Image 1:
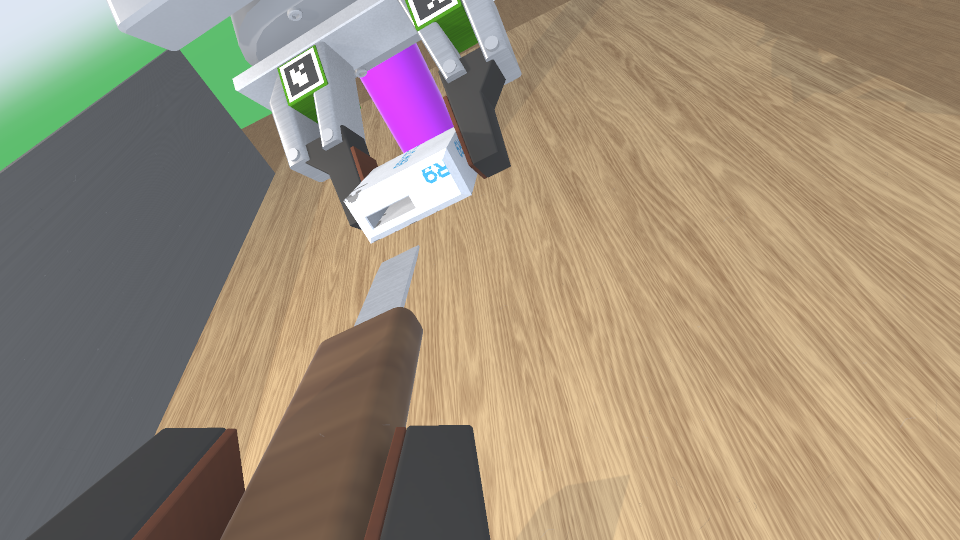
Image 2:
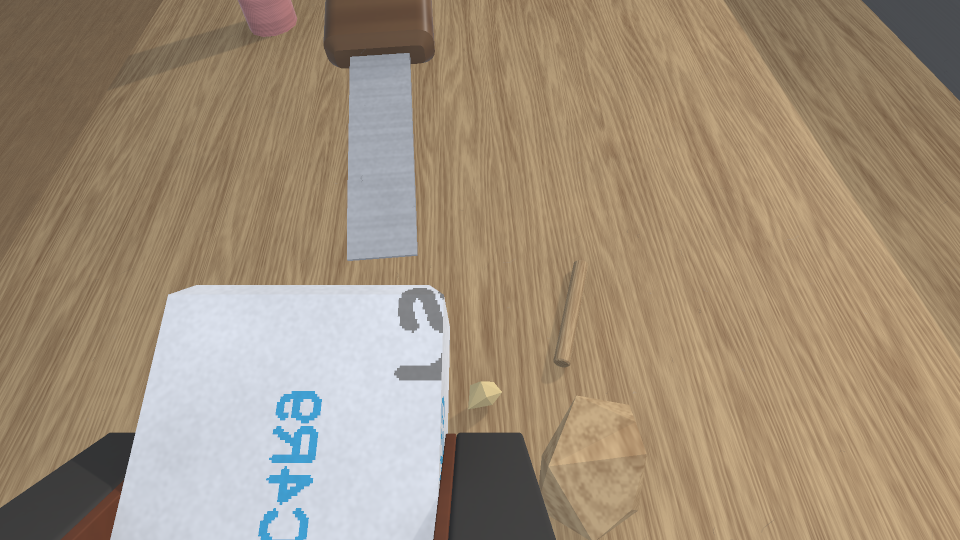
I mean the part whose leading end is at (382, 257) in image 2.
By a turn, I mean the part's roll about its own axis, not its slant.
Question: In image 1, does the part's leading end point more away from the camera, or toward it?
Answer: Away
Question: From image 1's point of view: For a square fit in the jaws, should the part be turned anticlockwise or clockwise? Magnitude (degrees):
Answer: Clockwise, 26 degrees
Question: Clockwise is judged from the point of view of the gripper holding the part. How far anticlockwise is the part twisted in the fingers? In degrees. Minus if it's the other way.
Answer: 26
